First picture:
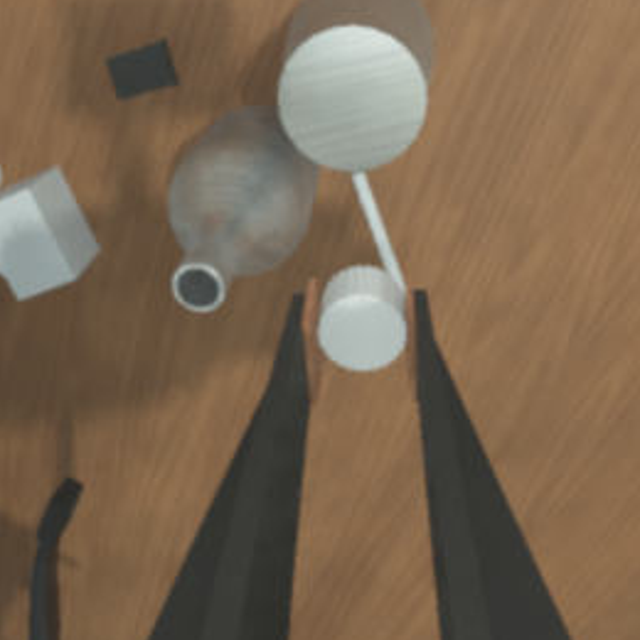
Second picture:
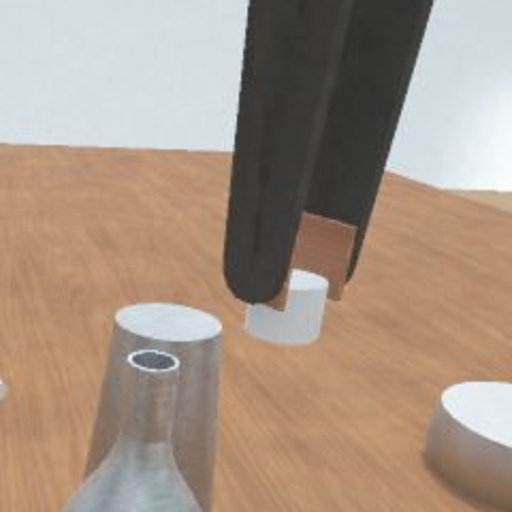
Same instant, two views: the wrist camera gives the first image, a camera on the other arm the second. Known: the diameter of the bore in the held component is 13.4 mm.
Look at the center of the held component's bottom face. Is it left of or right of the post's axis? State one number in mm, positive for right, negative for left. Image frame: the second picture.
29.8
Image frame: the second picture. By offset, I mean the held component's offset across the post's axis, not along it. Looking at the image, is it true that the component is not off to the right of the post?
No
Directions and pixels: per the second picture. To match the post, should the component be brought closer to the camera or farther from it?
Closer
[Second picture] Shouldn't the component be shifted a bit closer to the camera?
Yes
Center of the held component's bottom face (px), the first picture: [363, 302]
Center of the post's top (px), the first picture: [198, 288]
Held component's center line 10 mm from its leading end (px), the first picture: [362, 323]
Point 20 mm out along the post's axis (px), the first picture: [177, 330]
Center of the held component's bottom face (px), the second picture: [280, 331]
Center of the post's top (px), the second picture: [153, 360]
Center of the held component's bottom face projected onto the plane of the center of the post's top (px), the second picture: [278, 341]
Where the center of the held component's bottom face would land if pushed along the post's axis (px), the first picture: [363, 297]
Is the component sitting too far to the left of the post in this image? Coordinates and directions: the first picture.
No
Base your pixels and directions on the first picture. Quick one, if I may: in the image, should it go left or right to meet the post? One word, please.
left
